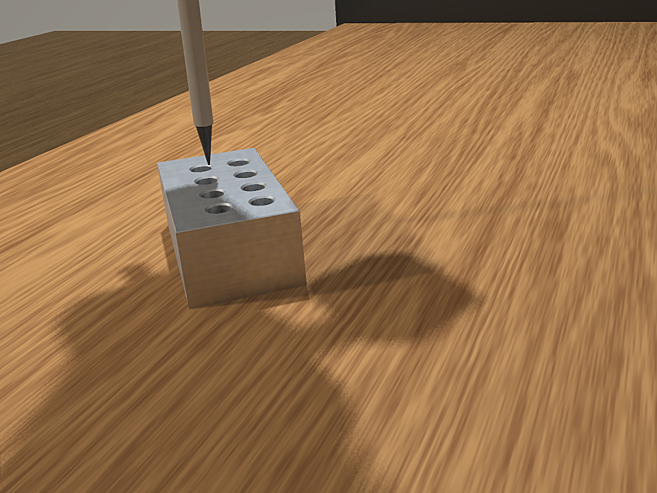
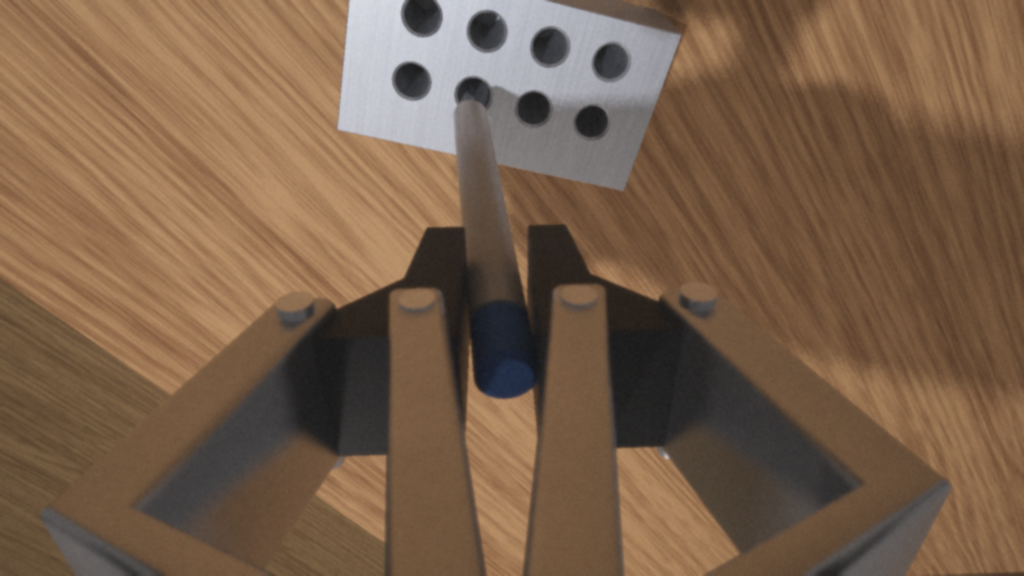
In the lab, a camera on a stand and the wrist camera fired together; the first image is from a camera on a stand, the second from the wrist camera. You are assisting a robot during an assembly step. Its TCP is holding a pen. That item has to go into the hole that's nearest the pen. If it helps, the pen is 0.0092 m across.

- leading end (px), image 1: (209, 164)
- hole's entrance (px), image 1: (206, 180)
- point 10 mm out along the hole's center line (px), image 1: (203, 160)
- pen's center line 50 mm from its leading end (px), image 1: (195, 59)
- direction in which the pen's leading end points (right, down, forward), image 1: [0.04, 0.87, 0.49]
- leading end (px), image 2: (466, 92)
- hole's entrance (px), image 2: (473, 95)
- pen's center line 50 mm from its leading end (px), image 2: (476, 161)
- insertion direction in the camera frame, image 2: [-0.03, -0.56, 0.83]
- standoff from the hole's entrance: 6.6 mm
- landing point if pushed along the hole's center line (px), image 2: (467, 85)
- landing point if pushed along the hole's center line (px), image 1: (210, 177)
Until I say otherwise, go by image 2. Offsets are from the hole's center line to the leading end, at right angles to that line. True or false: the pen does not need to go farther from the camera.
False
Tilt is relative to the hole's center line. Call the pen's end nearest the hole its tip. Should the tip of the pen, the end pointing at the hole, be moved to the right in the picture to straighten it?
Yes
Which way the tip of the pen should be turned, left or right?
It should be turned to the right.
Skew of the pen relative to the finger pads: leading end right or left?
left
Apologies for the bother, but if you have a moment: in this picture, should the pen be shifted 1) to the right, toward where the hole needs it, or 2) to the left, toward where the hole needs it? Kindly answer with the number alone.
1
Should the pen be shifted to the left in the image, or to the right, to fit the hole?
It should be shifted to the right.
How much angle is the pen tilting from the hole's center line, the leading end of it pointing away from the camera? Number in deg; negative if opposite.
0
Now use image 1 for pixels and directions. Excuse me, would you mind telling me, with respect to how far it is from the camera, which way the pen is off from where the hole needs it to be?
Too far from the camera
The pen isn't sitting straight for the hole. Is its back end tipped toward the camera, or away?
Toward
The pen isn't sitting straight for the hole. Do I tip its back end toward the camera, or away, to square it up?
Away
